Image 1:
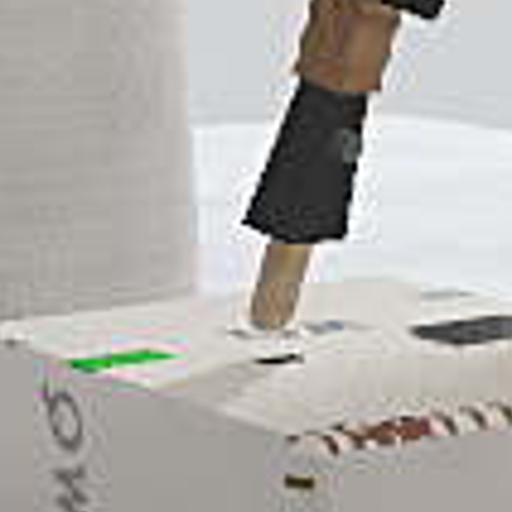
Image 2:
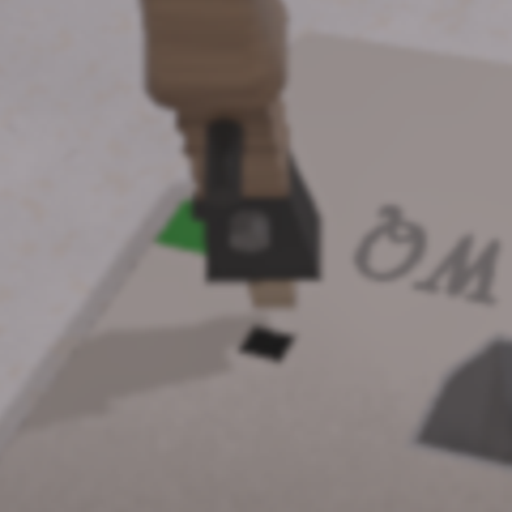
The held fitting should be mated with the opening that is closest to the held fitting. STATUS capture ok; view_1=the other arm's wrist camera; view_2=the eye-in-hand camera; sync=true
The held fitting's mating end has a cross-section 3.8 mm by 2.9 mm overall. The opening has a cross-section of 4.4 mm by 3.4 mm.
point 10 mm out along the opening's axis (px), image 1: [276, 262]
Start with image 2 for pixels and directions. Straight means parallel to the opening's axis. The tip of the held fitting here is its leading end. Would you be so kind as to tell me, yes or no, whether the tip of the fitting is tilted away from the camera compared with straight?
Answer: Yes
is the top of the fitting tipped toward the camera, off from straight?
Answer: yes
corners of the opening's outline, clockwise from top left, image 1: [254, 360], [291, 354], [308, 359], [270, 364]
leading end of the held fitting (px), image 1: [266, 328]
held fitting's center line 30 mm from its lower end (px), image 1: [346, 45]
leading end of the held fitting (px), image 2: [276, 300]
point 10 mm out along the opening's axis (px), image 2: [246, 268]
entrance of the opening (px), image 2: [267, 343]
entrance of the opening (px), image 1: [281, 359]
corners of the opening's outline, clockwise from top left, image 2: [254, 325], [296, 336], [280, 362], [237, 351]
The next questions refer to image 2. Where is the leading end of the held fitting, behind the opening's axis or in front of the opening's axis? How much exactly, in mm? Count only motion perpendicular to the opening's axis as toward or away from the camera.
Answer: behind, 2.3 mm
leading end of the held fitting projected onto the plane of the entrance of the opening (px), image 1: [267, 355]
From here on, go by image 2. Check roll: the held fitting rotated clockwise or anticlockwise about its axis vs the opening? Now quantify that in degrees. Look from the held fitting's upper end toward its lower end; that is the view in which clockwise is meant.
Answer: Hard to tell from this view: probably between 2° clockwise and 31° anticlockwise. A closer look or another angle would help.
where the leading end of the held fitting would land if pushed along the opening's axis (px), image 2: [282, 321]
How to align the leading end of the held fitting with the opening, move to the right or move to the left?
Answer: left
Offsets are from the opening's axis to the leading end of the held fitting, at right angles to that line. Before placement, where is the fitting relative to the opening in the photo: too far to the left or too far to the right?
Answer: It's too far to the right.
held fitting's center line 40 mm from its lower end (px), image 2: [220, 66]
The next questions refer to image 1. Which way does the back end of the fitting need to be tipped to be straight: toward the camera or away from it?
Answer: The back end needs to be tipped away from the camera.
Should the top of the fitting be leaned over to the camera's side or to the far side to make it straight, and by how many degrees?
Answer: To the far side, 8 degrees.
